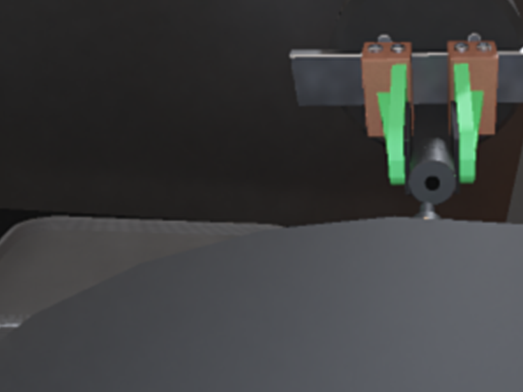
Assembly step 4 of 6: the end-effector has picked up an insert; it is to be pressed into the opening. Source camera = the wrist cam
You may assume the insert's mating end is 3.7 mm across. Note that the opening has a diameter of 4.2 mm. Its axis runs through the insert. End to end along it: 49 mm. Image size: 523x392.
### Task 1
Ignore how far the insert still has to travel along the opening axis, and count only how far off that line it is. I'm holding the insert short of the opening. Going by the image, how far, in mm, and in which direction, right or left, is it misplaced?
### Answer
1.5 mm, left
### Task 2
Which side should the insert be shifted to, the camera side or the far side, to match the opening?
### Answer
The camera side, 1.8 mm.
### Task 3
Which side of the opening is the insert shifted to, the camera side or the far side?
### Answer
The far side, 1.8 mm.
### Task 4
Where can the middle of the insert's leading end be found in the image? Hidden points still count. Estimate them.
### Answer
(426, 208)
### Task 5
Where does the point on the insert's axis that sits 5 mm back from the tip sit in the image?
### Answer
(426, 216)
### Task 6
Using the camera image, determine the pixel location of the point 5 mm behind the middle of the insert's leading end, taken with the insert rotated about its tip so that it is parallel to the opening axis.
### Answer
(426, 216)
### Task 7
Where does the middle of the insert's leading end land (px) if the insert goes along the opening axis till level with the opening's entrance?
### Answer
(426, 189)
